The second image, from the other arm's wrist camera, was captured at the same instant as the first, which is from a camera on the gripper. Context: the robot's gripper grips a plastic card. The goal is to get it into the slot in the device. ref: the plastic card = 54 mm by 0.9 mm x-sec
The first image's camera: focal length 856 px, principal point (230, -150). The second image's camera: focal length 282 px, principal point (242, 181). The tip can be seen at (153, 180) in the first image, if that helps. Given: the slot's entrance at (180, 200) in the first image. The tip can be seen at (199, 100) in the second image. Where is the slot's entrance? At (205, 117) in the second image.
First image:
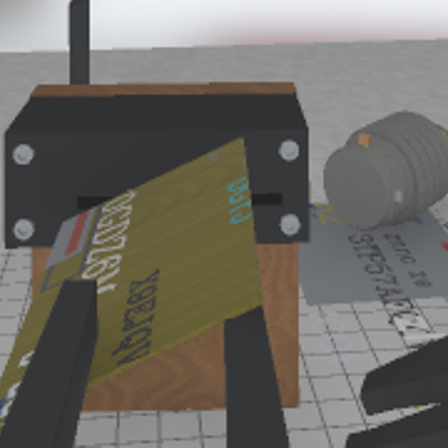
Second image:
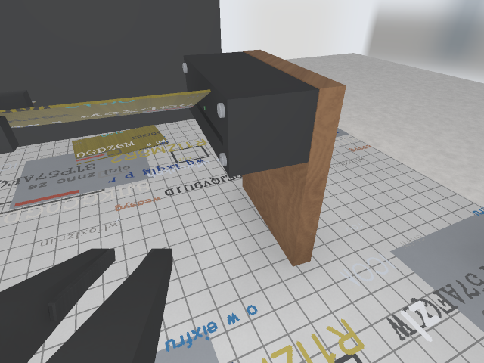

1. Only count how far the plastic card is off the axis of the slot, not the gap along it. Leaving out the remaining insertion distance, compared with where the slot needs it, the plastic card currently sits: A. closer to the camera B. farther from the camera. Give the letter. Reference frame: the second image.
B
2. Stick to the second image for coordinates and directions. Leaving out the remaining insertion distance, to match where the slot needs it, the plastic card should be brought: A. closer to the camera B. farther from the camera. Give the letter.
A
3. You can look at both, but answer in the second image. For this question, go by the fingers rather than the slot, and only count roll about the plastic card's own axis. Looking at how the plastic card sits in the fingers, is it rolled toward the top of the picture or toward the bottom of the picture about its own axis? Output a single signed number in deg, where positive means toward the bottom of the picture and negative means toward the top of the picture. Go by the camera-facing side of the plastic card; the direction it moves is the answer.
-25
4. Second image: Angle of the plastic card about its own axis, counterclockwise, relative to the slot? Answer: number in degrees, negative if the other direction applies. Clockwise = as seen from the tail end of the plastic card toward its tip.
25
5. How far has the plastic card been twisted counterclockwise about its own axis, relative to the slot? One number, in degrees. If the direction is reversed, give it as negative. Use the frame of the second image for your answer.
25
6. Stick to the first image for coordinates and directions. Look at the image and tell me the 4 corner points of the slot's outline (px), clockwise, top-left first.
(77, 196), (282, 193), (282, 205), (77, 208)
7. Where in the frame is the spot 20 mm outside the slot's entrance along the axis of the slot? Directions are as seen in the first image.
(177, 233)
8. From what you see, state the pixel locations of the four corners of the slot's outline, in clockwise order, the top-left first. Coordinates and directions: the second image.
(193, 96), (222, 138), (223, 145), (194, 102)
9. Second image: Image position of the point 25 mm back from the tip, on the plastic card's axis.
(145, 106)
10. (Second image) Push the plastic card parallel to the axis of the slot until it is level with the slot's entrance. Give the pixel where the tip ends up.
(201, 100)
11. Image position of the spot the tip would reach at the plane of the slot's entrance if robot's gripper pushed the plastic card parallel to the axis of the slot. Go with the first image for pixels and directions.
(153, 179)
